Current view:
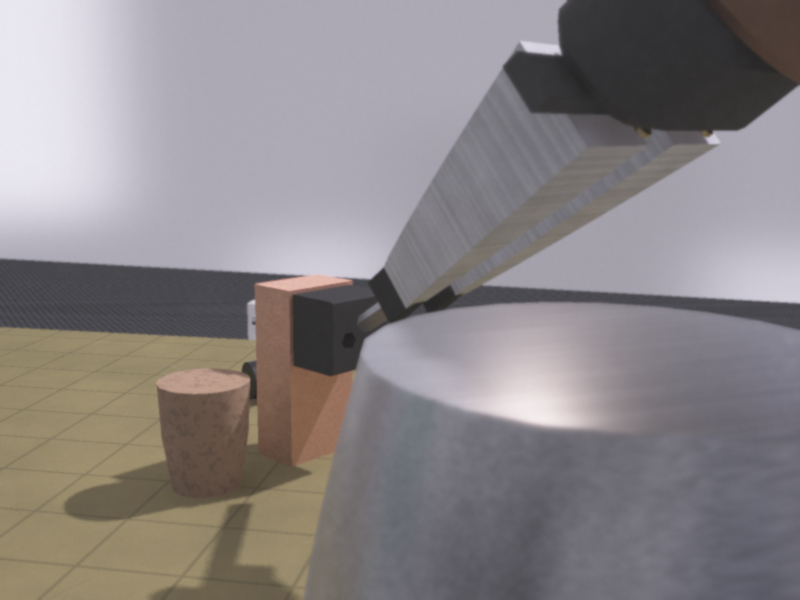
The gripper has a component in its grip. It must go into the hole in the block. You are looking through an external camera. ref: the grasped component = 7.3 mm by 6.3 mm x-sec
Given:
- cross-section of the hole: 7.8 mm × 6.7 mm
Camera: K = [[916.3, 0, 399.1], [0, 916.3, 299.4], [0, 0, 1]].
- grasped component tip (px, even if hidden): [364, 323]
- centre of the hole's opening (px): [348, 341]
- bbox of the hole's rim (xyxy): [342, 332, 355, 350]
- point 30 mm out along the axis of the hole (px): [404, 354]
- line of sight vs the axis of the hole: 45 deg
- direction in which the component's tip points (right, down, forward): [-0.33, 0.22, 0.92]
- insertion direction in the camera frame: [-0.73, -0.14, 0.67]
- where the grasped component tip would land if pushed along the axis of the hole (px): [349, 320]

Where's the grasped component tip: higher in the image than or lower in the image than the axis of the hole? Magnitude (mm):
8.1 mm higher

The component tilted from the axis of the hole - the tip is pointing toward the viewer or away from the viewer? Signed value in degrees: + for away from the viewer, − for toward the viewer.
+32

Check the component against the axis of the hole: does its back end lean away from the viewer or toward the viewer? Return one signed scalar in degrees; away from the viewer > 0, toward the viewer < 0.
-32

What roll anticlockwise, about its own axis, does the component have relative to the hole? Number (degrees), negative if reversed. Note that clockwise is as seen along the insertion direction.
0

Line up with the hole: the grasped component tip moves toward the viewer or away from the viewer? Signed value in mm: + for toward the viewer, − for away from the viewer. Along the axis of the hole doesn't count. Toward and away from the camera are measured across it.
-2.3

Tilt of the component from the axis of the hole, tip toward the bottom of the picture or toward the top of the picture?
down
